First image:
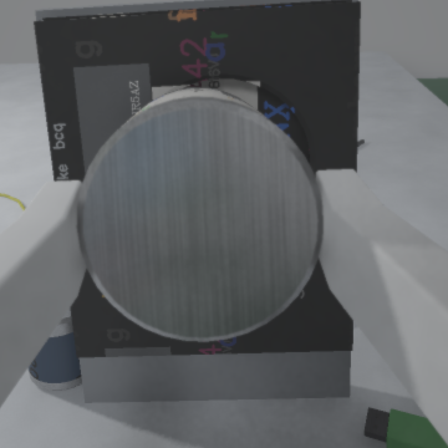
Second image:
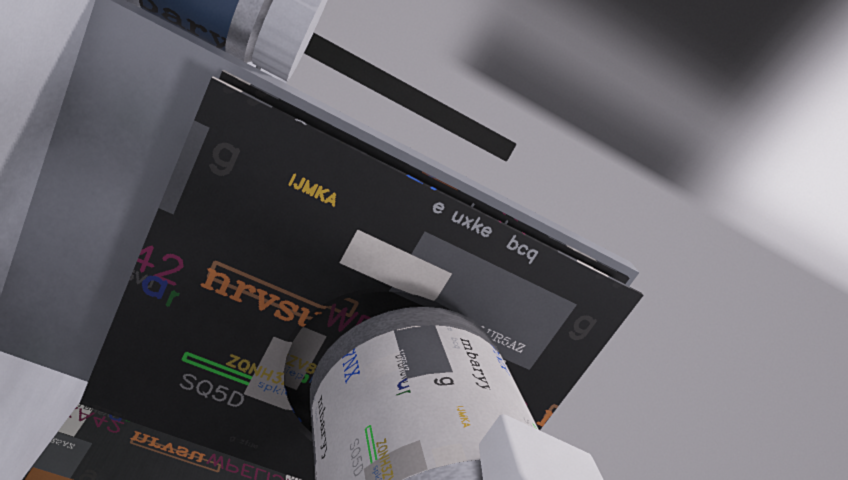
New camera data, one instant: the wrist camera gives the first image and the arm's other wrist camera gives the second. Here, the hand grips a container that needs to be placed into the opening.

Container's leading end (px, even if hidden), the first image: (198,168)
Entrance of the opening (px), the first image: (222,164)
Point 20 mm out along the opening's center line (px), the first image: (224,184)
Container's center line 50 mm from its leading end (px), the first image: (198,201)
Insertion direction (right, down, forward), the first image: [0.04, -0.26, 0.96]
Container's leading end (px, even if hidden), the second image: (407,382)
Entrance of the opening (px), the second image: (386,381)
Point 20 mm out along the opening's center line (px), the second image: (386,421)
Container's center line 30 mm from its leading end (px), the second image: (427,456)
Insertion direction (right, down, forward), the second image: [-0.07, -0.41, 0.91]
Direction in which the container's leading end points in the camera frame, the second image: [-0.22, -0.48, 0.85]
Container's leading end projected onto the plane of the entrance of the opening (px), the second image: (405,364)
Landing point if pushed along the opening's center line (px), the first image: (198,159)

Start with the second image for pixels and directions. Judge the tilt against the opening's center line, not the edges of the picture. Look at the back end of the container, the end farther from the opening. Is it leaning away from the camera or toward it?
Away

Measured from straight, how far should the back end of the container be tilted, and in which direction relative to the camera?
6°, toward the camera

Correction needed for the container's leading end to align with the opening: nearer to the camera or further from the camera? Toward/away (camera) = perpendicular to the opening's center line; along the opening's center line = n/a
Further

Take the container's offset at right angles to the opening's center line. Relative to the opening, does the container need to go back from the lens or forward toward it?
Back from the lens, 6.8 mm.

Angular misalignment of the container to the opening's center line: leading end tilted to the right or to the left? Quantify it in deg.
Left, 8°

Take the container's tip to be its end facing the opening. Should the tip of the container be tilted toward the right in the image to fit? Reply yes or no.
yes

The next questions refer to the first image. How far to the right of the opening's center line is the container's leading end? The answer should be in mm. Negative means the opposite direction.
-9.3

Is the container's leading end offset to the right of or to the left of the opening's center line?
Left
